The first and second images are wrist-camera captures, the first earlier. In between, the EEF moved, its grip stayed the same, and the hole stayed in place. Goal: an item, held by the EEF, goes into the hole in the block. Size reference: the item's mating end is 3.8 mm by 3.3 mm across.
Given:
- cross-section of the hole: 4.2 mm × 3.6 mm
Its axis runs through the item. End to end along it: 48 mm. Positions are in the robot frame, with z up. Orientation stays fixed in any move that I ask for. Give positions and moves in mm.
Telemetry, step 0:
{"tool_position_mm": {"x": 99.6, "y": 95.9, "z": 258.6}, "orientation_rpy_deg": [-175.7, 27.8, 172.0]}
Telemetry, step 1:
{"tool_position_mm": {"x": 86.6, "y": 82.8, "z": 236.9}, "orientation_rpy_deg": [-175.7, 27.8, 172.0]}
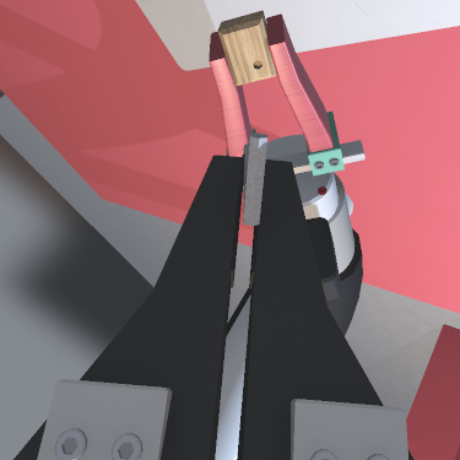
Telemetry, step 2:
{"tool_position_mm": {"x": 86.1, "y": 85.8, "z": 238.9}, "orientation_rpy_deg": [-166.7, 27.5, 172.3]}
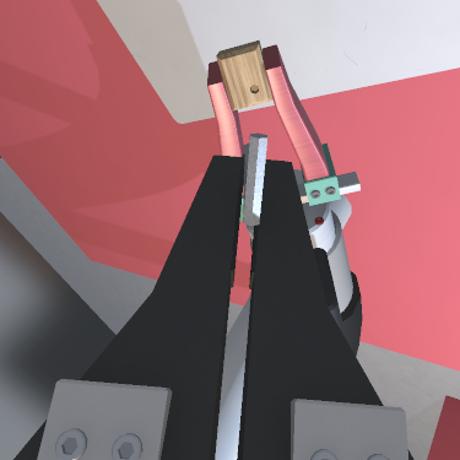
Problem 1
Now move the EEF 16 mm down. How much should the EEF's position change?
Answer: {"x": 0.0, "y": 0.0, "z": -16.0}
